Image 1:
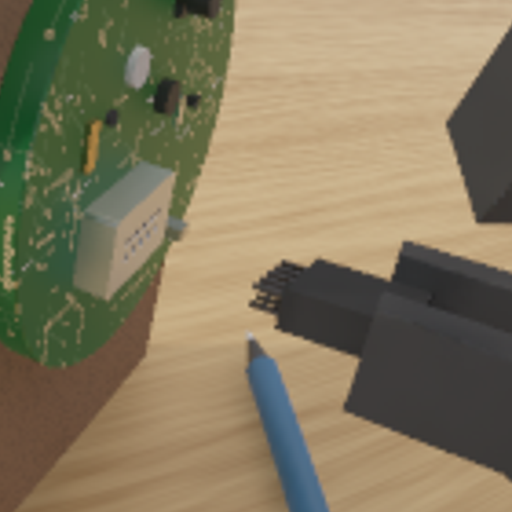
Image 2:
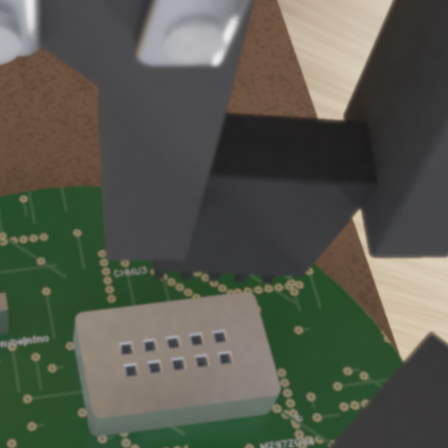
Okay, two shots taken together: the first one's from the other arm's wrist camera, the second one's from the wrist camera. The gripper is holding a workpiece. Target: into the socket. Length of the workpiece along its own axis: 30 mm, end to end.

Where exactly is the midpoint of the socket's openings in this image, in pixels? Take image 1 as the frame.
[142, 233]

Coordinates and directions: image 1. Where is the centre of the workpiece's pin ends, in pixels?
[266, 282]

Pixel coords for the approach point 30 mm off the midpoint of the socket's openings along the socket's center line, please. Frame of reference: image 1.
[287, 286]

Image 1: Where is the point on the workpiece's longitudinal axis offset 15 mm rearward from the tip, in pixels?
[341, 306]

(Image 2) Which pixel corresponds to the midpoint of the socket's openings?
[176, 353]

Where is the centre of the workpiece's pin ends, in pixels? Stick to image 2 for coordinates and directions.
[211, 265]

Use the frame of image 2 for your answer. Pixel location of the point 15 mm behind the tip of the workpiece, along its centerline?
[246, 211]

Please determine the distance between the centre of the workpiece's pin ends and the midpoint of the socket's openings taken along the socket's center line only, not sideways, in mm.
26

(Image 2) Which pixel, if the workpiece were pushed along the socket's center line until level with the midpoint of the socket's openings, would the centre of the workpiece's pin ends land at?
[185, 352]

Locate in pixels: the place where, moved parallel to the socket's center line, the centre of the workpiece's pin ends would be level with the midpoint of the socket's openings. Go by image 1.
[139, 236]

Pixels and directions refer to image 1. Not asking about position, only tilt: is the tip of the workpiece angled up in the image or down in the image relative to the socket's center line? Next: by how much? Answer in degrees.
2.0° down

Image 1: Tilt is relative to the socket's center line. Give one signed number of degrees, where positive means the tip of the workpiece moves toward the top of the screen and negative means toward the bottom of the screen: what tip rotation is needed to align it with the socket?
2.0

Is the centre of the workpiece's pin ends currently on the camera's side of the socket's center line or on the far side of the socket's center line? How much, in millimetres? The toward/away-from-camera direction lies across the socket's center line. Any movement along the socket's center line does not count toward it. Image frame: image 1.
1 mm to the camera's side

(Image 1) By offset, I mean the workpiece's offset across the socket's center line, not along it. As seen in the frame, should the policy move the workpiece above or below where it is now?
Above

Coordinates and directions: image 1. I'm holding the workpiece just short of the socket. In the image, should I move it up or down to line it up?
up

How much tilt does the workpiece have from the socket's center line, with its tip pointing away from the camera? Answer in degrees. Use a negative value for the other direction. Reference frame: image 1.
8.3

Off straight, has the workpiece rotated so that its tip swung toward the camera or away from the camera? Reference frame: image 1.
Away from the camera

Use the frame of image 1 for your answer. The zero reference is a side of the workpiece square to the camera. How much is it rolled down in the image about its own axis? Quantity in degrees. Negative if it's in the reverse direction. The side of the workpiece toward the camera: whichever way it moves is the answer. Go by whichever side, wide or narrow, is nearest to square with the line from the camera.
23.5

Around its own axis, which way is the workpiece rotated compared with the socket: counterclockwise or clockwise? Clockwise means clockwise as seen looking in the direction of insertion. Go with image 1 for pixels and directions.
Clockwise

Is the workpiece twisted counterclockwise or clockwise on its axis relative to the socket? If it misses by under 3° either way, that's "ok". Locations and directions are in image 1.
Clockwise
